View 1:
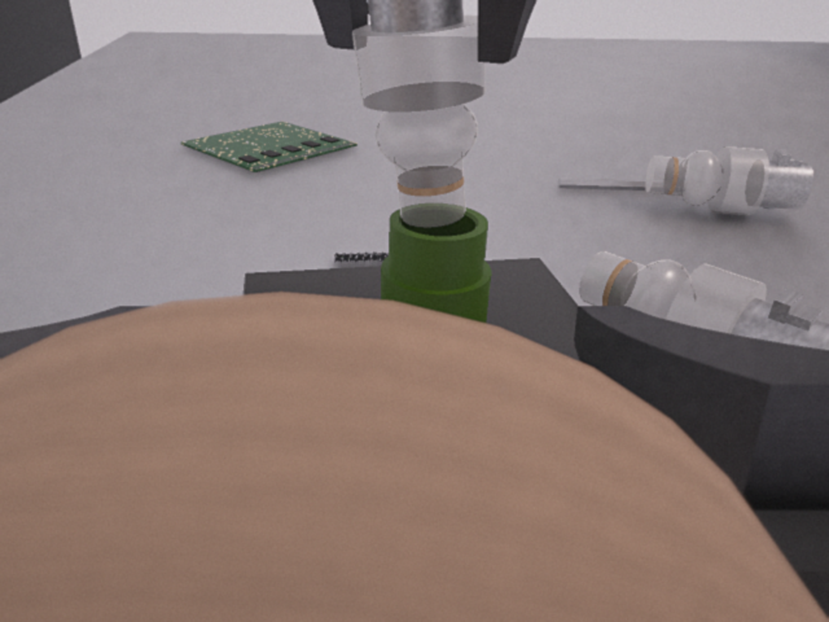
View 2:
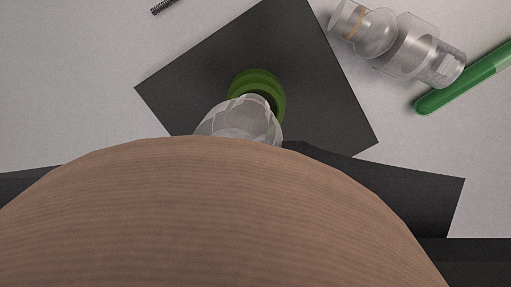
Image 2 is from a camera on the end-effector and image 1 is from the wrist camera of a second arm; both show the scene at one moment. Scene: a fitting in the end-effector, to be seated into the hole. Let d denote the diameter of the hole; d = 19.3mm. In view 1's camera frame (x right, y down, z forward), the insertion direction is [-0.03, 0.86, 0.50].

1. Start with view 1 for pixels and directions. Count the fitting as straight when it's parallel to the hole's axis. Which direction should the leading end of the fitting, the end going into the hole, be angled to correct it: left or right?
left
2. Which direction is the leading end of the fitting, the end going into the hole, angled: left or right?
right
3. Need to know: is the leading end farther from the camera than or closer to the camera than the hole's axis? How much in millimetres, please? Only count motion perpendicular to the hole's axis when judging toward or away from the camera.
1.2 mm farther
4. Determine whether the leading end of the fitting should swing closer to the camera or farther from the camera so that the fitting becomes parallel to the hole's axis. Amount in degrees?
1 degree closer
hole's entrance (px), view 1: (438, 220)
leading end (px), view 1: (433, 214)
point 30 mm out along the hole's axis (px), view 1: (445, 101)
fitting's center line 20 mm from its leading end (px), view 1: (426, 138)
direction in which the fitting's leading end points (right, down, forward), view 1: [0.09, 0.85, 0.51]
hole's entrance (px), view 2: (255, 111)
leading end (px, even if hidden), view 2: (251, 111)
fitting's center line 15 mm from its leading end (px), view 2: (247, 123)
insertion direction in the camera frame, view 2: [0.00, -0.37, 0.93]
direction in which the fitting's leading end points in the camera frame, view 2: [0.11, -0.42, 0.90]
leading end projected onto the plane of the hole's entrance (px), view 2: (251, 110)
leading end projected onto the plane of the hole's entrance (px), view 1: (433, 218)
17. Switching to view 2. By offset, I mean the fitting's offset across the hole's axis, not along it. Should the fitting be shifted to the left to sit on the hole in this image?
No
